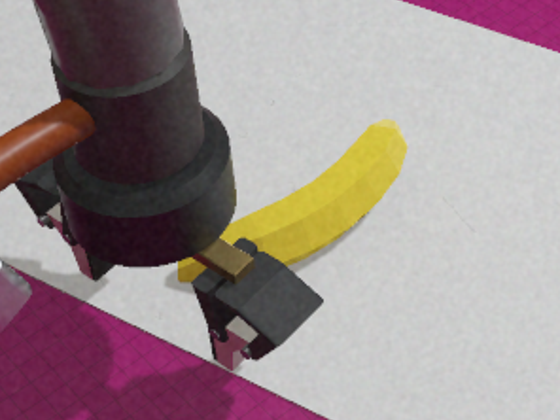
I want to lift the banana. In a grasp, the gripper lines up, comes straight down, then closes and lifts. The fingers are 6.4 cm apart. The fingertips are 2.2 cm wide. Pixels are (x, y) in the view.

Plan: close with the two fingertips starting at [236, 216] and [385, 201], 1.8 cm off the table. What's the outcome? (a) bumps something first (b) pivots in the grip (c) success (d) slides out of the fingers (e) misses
a
